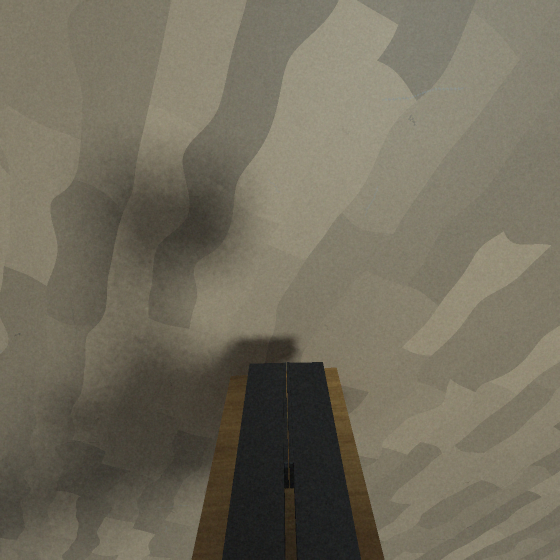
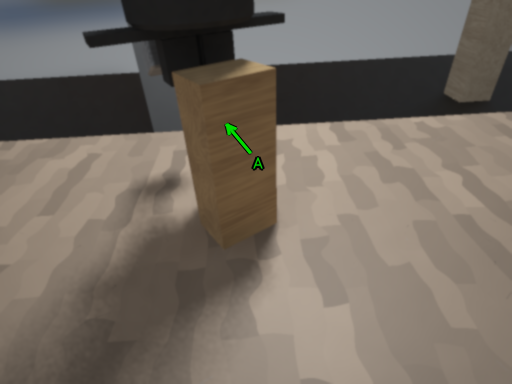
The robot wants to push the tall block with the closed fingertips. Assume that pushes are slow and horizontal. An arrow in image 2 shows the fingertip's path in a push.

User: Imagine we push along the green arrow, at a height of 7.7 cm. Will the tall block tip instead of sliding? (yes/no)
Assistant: yes

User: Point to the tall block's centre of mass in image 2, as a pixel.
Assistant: (232, 158)
